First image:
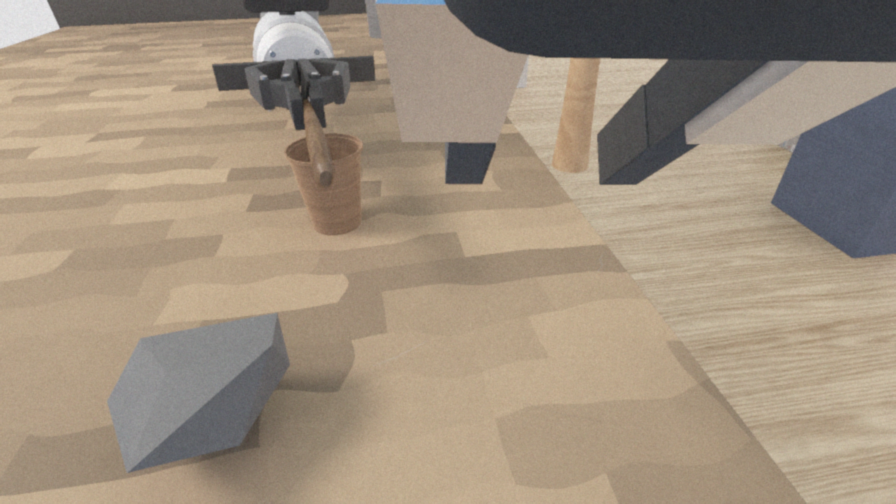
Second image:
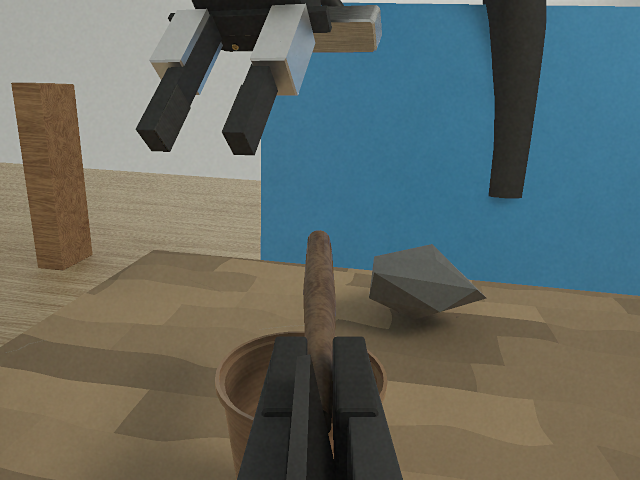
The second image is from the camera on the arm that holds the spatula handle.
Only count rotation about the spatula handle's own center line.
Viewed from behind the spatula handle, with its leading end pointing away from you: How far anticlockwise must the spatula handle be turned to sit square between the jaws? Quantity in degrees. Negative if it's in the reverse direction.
-11
